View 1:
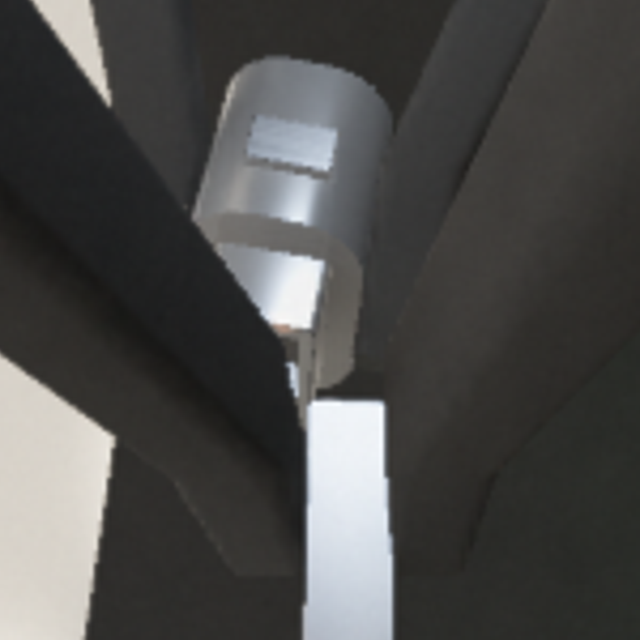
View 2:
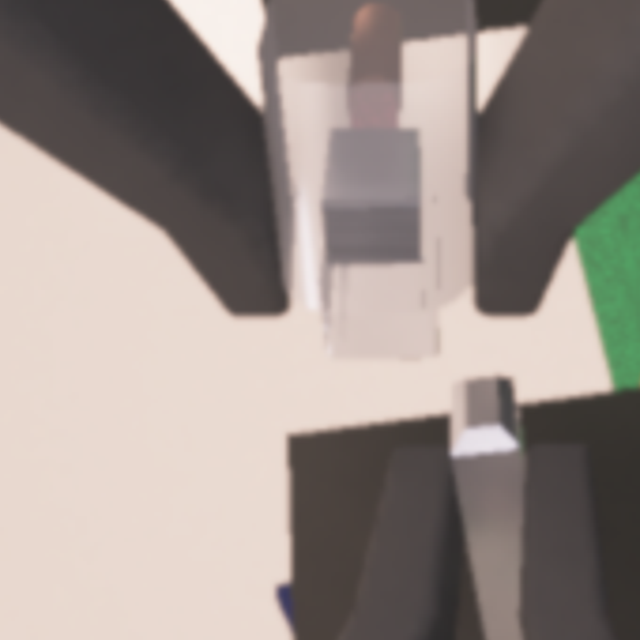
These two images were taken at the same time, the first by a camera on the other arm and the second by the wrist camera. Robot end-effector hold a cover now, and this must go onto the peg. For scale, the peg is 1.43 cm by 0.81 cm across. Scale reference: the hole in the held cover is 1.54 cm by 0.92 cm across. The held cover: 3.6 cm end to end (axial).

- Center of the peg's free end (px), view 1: (345, 432)
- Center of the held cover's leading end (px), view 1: (257, 376)
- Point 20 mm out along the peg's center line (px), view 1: (346, 300)
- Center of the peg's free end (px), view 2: (481, 401)
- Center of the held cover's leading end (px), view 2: (384, 310)
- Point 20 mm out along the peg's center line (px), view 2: (458, 260)
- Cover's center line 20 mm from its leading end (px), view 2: (376, 161)
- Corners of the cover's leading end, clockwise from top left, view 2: (334, 266), (436, 264), (439, 359), (325, 362)
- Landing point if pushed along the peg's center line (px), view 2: (401, 388)
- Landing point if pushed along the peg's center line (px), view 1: (253, 455)

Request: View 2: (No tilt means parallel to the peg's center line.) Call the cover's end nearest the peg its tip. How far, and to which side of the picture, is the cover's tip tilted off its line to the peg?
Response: 8° to the left

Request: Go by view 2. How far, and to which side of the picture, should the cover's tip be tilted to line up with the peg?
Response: 8° to the right

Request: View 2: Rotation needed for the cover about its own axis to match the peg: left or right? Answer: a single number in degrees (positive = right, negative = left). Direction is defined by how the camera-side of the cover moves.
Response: -1

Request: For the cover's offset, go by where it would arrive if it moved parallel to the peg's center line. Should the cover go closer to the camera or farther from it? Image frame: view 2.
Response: Closer

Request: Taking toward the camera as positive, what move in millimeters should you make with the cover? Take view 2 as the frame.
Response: 6 mm

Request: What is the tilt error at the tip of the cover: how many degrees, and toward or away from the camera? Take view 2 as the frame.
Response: 5° away from the camera

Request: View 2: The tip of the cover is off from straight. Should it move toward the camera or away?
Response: toward

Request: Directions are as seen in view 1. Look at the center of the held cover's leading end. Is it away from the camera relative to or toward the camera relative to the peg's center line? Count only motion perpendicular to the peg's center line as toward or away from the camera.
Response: Away

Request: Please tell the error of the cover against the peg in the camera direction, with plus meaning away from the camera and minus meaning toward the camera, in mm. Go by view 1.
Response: +5 mm
